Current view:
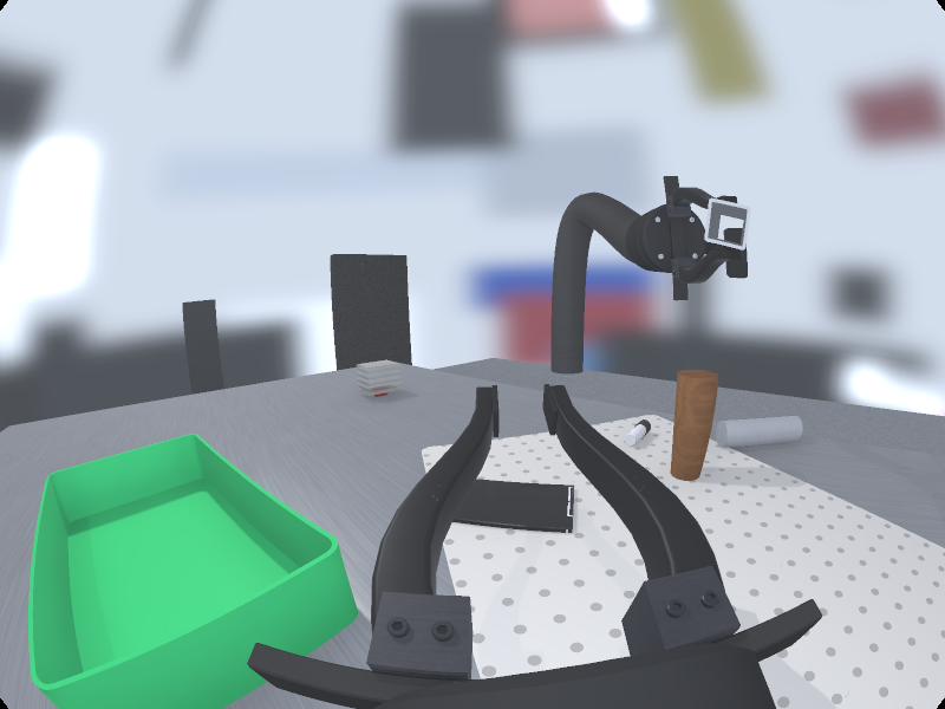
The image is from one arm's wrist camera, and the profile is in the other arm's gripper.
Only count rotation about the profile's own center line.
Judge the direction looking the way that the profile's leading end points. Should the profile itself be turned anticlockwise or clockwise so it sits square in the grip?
Clockwise
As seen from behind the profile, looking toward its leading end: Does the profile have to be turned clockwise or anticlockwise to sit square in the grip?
Clockwise
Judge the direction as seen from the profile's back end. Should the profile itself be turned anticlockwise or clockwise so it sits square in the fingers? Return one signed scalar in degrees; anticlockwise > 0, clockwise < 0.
-13
